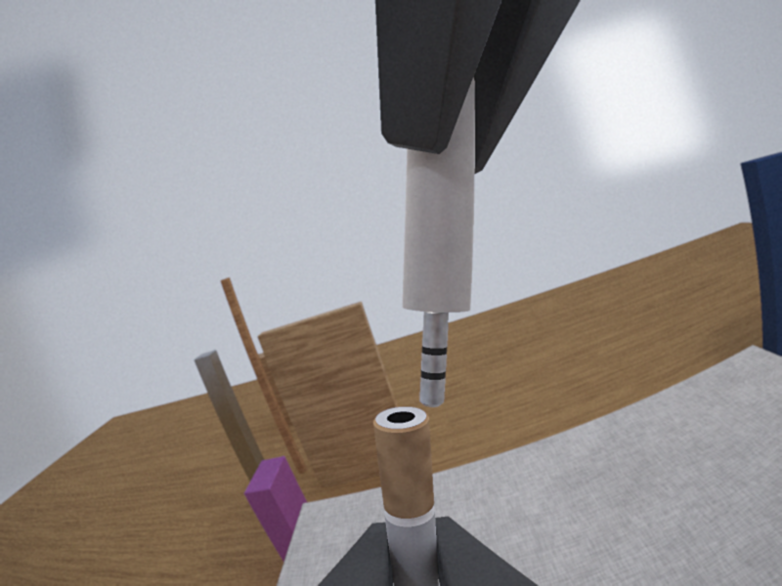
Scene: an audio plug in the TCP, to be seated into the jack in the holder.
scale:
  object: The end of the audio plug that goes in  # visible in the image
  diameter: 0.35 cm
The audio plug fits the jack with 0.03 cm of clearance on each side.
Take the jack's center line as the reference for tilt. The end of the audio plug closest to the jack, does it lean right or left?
It leans left.
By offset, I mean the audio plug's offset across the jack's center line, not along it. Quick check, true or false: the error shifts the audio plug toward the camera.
False
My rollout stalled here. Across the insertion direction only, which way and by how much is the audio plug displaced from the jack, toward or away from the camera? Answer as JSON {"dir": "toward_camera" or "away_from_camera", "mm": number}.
{"dir": "away_from_camera", "mm": 3}
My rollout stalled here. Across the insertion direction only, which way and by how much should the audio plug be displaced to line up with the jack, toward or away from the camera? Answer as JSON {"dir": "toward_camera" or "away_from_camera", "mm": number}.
{"dir": "toward_camera", "mm": 3}
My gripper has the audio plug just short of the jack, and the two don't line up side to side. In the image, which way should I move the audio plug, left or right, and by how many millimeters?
Left, 4 mm
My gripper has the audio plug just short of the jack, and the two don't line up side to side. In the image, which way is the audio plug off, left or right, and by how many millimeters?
Right, 4 mm
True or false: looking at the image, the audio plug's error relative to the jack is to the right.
True
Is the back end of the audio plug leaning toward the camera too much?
No
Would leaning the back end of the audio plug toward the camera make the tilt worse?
No
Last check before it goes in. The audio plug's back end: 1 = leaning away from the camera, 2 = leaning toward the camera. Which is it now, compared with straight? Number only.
1
